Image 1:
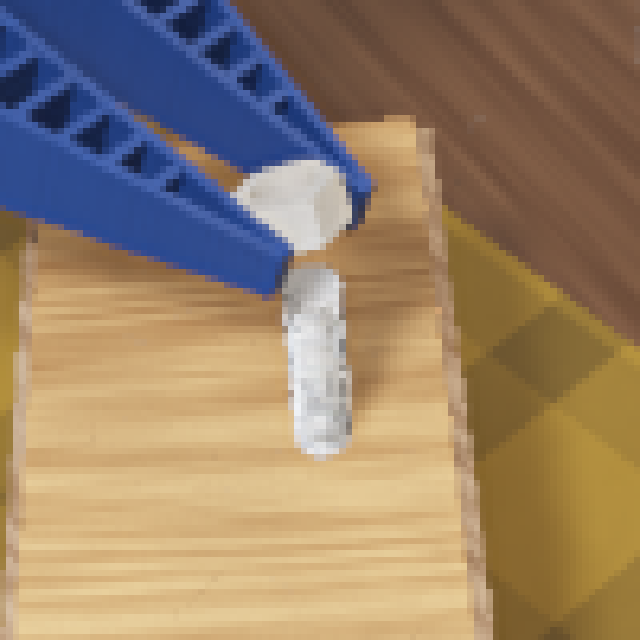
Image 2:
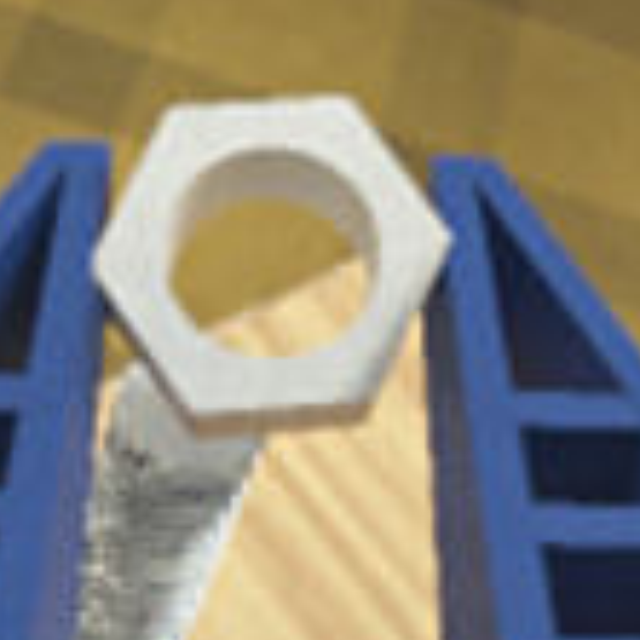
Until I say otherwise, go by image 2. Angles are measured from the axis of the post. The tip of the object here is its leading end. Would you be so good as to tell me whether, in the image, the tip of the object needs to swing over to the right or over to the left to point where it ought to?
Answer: It needs to swing 4° over to the left.
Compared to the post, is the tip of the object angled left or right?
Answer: Right.
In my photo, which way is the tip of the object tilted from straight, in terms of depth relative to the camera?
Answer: Away from the camera
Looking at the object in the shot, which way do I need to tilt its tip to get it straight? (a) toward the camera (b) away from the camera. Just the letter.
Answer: a
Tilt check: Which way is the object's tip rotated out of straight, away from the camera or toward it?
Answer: The tip is rotated 25° away from the camera.
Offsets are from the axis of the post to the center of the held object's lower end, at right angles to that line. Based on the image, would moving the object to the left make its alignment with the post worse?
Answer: No
